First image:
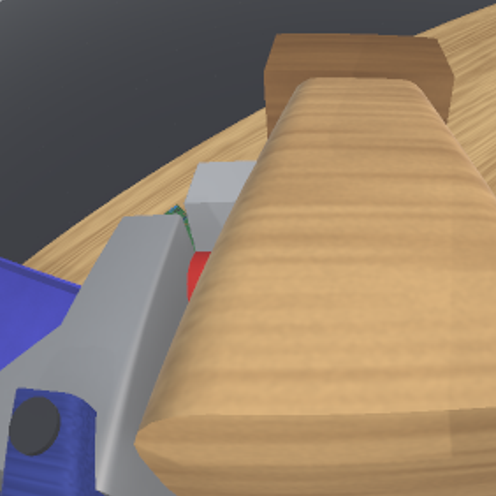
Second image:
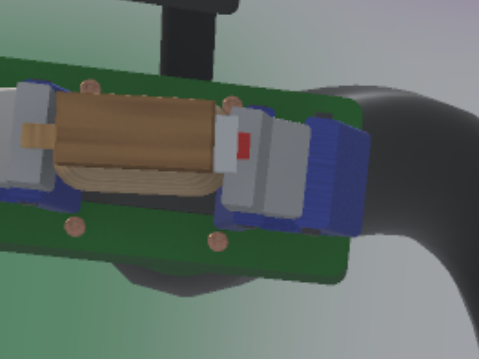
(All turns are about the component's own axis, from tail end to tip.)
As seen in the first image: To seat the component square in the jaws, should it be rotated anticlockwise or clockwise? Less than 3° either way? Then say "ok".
Anticlockwise

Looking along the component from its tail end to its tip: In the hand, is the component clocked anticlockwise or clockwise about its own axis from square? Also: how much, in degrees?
4° clockwise

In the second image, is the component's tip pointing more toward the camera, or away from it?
Toward
